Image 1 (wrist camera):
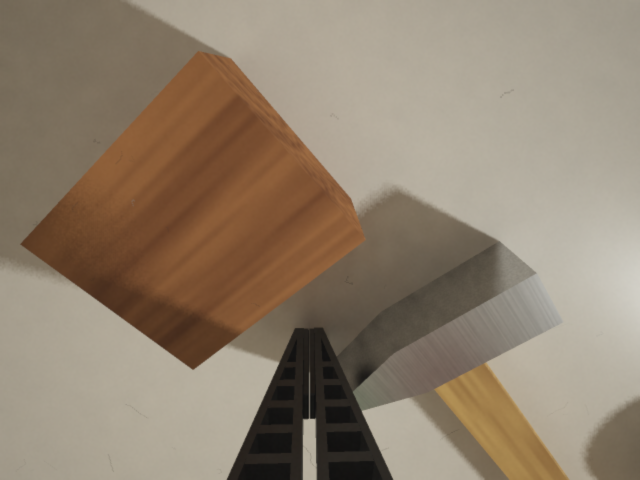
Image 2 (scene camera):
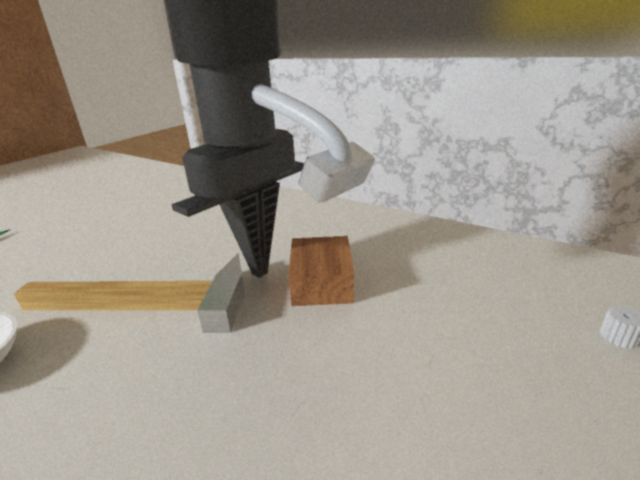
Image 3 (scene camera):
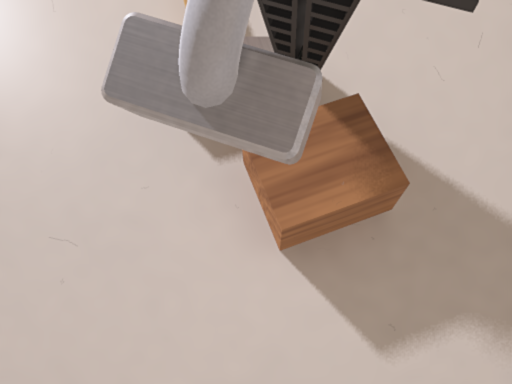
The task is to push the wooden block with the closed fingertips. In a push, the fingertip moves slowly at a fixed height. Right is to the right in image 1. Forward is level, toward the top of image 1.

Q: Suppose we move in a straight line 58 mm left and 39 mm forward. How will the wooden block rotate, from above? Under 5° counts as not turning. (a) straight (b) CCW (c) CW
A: c

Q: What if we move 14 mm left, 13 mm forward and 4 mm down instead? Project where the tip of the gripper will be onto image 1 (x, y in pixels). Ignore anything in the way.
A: (271, 306)
